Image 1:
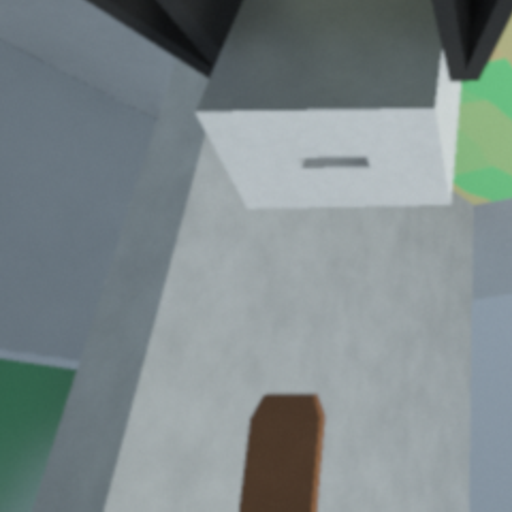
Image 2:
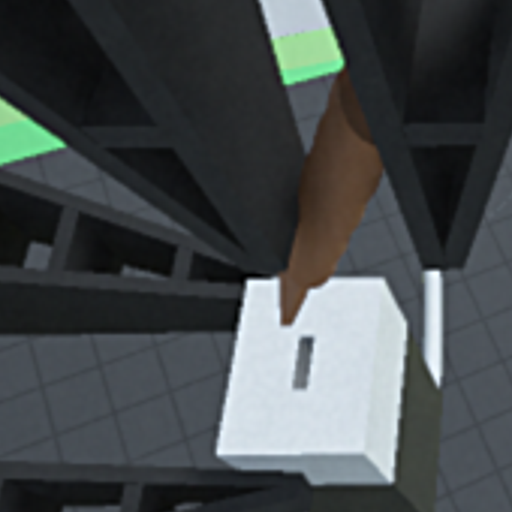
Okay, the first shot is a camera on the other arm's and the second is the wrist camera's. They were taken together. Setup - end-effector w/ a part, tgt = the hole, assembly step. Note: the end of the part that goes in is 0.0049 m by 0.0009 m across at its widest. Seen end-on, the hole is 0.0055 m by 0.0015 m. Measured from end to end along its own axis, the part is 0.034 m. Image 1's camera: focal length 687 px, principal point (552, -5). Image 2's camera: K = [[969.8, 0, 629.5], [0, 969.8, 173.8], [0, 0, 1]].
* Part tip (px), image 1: (290, 394)
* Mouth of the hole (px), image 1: (334, 162)
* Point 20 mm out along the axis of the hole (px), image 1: (267, 448)
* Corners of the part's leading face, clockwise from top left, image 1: (263, 395), (267, 393), (317, 393), (313, 394)
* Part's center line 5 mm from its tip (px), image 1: (280, 484)
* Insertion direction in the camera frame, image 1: [-0.03, -0.68, 0.73]
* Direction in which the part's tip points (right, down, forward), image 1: [-0.03, -0.92, 0.39]
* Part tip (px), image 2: (283, 304)
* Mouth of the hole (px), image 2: (303, 362)
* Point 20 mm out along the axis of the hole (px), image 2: (235, 285)
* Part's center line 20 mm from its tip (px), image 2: (327, 203)
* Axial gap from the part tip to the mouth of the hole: 16 mm
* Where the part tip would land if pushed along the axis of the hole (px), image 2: (331, 364)
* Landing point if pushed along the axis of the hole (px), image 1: (338, 180)
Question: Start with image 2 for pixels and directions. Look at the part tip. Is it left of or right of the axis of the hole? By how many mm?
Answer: 3 mm right
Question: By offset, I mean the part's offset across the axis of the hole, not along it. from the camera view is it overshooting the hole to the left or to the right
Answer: to the right
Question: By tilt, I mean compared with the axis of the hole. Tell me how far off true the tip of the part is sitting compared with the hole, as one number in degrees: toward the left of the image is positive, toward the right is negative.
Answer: 24.1°
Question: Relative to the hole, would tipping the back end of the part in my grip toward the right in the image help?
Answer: No
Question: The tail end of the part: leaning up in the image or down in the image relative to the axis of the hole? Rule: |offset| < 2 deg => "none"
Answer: none
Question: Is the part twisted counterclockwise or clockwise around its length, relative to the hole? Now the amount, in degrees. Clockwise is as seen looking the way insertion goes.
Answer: 10.4 deg counterclockwise
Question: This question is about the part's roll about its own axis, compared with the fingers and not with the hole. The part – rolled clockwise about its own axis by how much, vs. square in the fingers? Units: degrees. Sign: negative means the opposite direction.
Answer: -10.5
